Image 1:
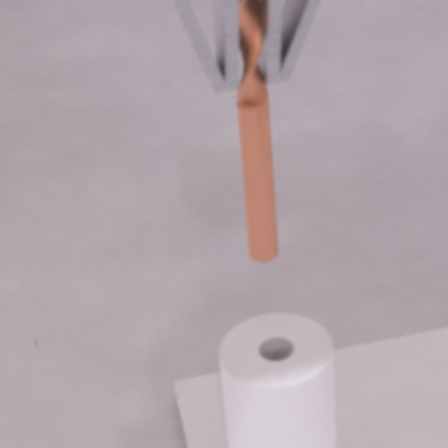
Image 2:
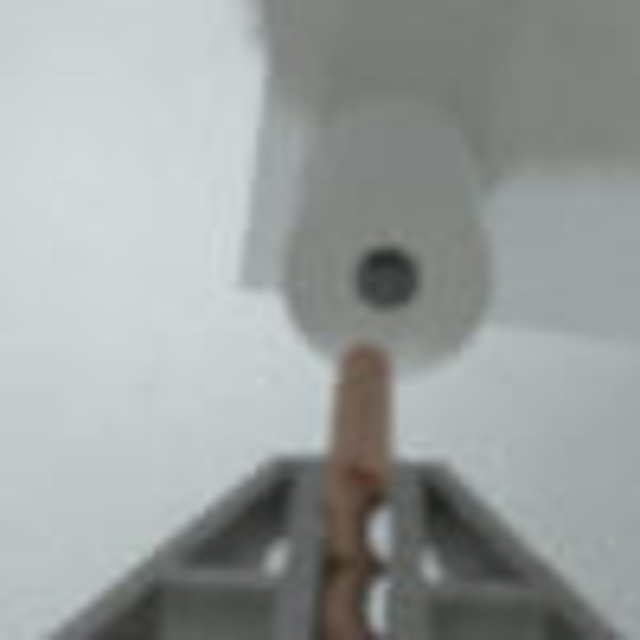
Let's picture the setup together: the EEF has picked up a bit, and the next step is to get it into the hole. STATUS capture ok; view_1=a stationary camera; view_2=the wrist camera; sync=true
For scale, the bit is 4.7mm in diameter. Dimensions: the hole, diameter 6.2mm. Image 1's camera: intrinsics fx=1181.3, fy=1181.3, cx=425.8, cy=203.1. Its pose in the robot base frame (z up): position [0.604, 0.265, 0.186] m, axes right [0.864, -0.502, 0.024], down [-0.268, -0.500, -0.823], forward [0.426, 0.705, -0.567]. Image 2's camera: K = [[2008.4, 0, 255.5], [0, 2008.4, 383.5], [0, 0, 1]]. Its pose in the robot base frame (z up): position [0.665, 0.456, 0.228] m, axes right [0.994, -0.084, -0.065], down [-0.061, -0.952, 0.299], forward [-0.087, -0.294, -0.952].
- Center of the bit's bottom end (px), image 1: (263, 255)
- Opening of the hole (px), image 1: (276, 349)
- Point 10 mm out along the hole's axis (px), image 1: (273, 304)
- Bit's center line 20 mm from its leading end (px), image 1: (256, 150)
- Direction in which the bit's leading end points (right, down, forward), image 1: [-0.02, 0.82, 0.57]
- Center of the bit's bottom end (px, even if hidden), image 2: (364, 369)
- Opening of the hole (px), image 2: (386, 279)
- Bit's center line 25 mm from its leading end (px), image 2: (358, 473)
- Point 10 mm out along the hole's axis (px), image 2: (386, 307)
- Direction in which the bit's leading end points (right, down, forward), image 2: [0.07, -0.30, 0.95]
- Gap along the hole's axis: 0.0222 m
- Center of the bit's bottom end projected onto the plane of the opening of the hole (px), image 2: (367, 298)
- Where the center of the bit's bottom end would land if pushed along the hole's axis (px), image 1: (270, 358)
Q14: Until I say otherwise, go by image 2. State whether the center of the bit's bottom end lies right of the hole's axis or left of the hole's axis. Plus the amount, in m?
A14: 0.0017 m left
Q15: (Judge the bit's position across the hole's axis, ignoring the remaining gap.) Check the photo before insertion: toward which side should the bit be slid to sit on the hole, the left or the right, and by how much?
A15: The right, 1.7 mm
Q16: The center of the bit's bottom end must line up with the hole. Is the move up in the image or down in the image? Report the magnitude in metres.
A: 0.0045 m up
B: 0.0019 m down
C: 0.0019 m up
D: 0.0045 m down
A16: C
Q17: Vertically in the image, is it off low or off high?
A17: Low
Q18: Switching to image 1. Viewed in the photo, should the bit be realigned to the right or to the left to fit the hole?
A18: Right
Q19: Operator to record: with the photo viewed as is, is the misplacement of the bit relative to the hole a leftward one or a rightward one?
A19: Leftward
